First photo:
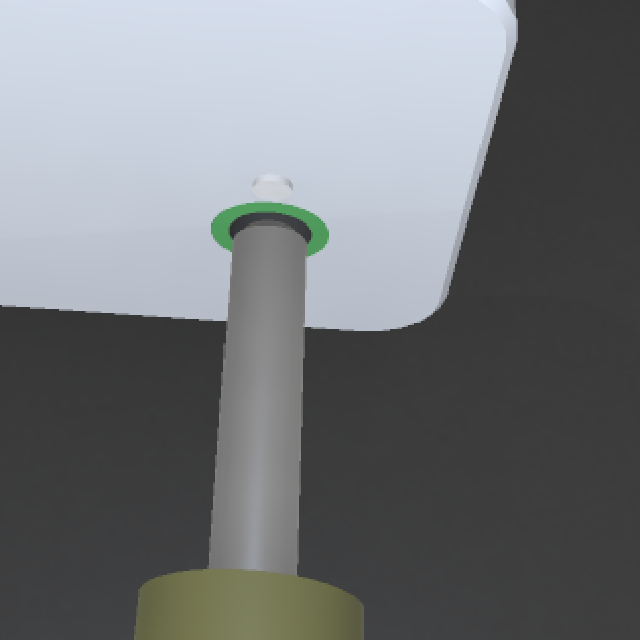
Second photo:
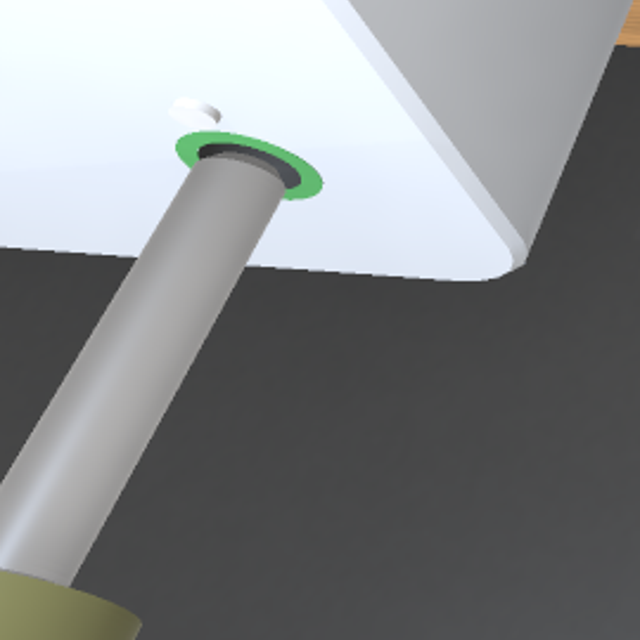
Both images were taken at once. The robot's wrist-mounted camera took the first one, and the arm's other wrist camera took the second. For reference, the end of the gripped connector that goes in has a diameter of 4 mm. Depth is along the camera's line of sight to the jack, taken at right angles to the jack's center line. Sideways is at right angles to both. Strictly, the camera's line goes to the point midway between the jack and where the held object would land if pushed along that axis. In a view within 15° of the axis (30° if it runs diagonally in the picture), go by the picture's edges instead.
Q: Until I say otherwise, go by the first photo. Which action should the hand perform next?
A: It's lined up and straight, so guide it straight in.
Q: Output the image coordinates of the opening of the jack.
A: (269, 232)
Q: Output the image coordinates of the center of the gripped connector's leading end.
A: (270, 233)
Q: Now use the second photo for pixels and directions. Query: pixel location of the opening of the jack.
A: (250, 166)
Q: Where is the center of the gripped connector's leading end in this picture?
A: (246, 167)
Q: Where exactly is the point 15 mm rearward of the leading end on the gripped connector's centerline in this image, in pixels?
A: (47, 513)
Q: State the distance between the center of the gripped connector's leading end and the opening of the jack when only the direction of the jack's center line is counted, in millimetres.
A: 0.2 mm
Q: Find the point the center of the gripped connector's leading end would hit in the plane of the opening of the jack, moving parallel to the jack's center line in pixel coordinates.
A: (248, 164)
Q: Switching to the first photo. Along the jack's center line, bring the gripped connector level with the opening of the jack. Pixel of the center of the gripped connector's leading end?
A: (270, 230)
